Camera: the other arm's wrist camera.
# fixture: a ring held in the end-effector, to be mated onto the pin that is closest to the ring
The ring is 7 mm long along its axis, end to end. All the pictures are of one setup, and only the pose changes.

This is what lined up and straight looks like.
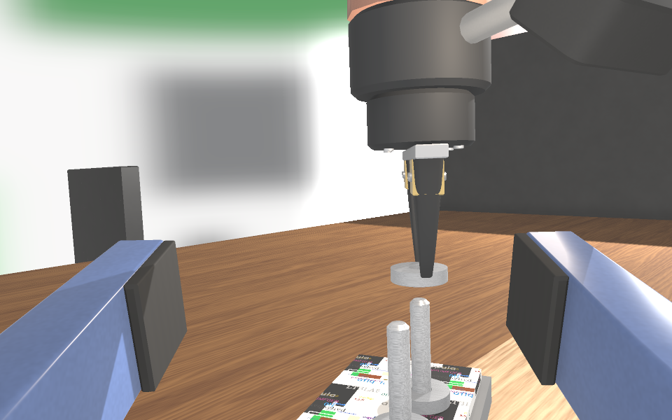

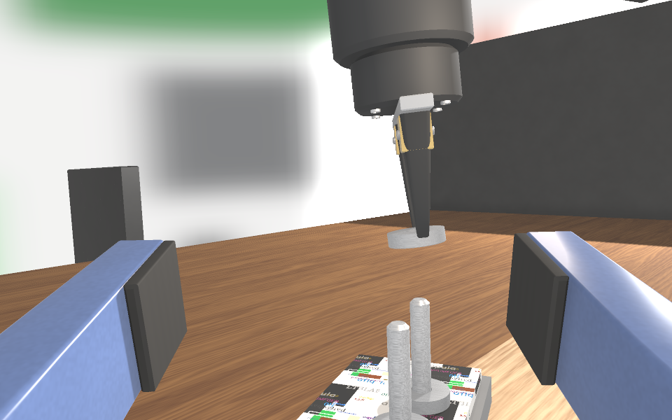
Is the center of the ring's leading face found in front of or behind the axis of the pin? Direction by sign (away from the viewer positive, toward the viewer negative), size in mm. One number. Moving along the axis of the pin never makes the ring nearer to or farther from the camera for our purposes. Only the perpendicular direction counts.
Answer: -1.6
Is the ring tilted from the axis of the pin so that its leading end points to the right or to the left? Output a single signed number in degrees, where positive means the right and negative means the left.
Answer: +6
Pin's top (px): (419, 299)
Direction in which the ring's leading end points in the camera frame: [0.14, 0.99, 0.05]

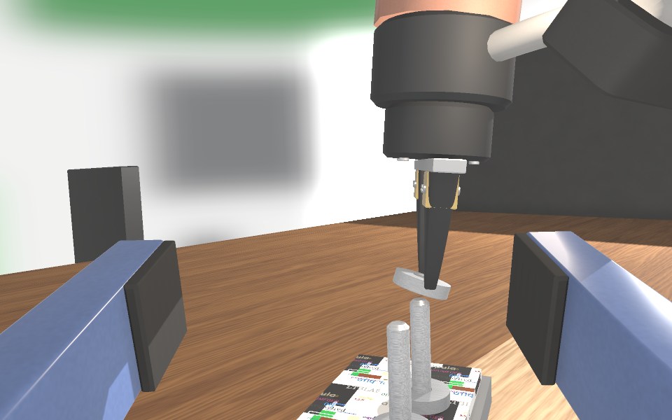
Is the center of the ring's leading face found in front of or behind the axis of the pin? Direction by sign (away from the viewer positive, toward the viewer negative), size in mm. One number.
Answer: -0.1
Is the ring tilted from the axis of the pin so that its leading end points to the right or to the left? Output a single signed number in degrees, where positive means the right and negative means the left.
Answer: -19
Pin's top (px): (419, 299)
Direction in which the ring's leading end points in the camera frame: [-0.30, 0.95, 0.04]
